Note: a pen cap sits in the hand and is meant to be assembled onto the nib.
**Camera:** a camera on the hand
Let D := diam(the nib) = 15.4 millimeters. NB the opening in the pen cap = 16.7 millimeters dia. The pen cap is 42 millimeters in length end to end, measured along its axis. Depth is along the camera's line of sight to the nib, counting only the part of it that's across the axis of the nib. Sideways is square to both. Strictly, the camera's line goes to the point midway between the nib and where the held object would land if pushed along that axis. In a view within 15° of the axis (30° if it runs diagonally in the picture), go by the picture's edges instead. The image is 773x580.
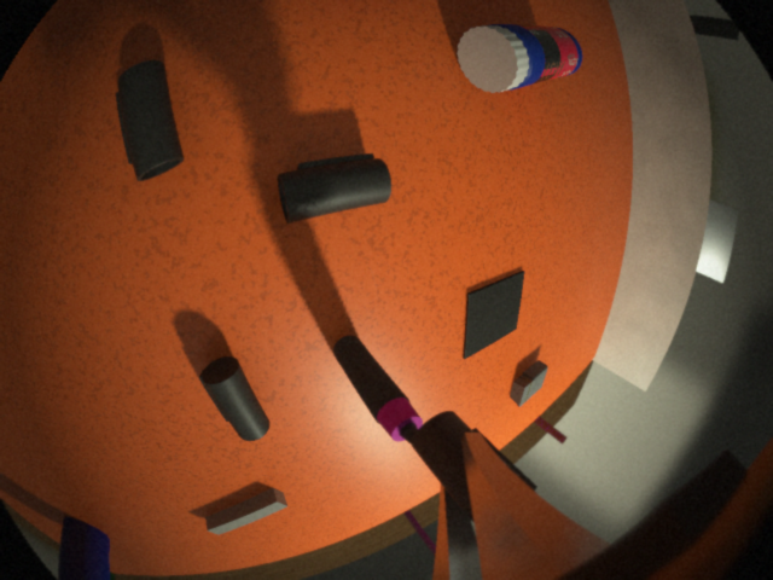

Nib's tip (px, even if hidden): (417, 442)
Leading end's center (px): (433, 430)
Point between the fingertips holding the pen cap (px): (458, 457)
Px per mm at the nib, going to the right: 2.7
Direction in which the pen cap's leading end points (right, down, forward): [-0.48, -0.38, 0.79]
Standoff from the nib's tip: 1.0 mm
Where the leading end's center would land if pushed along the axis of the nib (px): (432, 428)
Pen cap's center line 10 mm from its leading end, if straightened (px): (450, 448)

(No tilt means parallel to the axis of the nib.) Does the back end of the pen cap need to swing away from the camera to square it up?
No

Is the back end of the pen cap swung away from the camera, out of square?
Yes

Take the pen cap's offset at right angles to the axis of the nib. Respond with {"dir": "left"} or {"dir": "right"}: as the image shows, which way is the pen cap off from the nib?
{"dir": "right"}

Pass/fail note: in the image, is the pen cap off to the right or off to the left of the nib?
Off to the right
